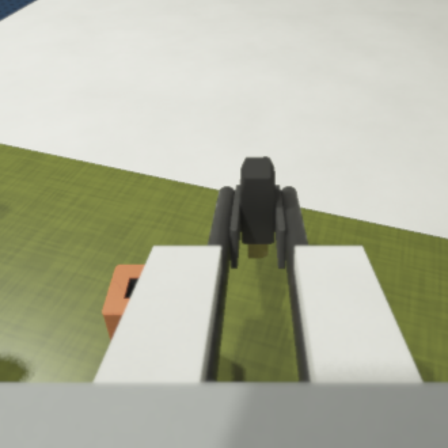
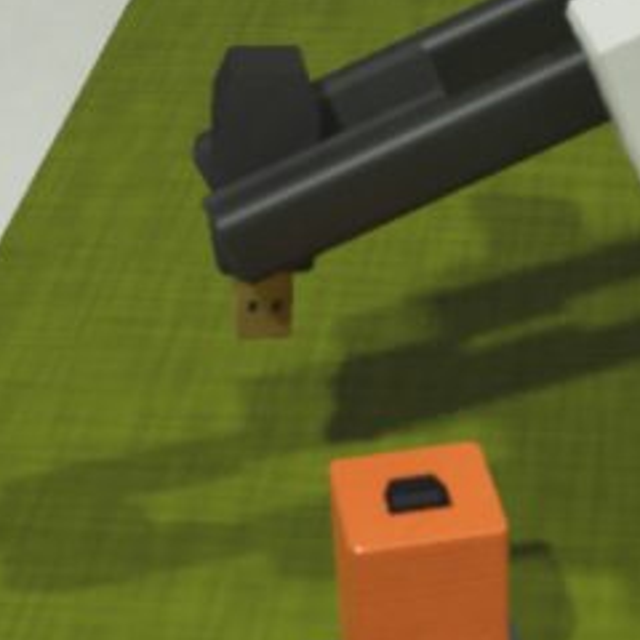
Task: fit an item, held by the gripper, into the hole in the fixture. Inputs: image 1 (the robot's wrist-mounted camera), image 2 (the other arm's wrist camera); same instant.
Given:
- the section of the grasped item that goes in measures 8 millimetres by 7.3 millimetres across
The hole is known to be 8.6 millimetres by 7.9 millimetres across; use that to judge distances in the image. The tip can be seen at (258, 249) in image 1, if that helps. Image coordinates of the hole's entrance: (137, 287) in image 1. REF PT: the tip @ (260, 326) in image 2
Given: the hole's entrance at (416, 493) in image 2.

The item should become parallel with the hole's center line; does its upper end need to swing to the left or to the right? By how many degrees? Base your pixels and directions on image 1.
Right, 1.1°
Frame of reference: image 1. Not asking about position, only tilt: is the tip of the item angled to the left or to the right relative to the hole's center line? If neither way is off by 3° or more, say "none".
none
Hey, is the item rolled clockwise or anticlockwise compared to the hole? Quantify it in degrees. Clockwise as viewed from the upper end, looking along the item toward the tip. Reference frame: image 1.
0.0°
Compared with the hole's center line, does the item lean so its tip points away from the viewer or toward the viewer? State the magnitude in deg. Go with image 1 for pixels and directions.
Away, 5.3°
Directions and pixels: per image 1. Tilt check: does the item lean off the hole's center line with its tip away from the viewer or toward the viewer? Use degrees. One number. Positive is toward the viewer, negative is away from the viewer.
-5.3
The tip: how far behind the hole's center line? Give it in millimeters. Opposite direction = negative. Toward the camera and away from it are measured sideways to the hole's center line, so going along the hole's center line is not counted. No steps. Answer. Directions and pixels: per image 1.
8
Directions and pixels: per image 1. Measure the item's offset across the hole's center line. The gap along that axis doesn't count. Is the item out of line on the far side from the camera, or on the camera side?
On the far side from the camera, 8 mm.
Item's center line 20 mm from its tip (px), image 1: (257, 214)
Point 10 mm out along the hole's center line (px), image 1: (133, 268)
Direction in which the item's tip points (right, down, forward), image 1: [0.00, 0.78, 0.63]
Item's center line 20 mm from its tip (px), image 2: (263, 205)
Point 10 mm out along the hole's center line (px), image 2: (413, 431)
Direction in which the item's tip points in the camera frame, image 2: [-0.07, 0.82, 0.56]
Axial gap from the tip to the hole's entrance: 2 mm
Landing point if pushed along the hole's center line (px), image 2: (261, 337)
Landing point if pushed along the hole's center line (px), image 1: (258, 253)
